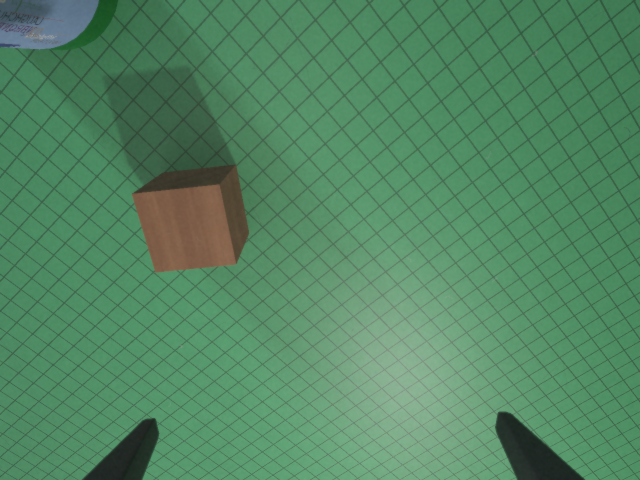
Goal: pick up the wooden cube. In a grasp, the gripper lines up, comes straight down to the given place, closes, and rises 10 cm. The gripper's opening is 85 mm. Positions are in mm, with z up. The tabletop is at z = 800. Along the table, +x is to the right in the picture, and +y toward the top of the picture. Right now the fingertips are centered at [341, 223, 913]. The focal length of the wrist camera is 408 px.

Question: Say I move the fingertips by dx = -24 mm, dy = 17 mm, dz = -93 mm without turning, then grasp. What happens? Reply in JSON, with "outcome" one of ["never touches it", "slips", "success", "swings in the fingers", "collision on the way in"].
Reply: {"outcome": "collision on the way in"}

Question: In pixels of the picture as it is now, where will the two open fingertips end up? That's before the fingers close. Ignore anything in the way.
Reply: [173, 228] and [365, 223]

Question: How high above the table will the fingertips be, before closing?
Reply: 21 mm

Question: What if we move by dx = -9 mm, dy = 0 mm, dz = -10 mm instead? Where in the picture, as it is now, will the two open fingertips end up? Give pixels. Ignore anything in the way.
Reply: [138, 397] and [450, 391]

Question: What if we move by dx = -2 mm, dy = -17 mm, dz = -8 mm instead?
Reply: [170, 447] and [467, 442]
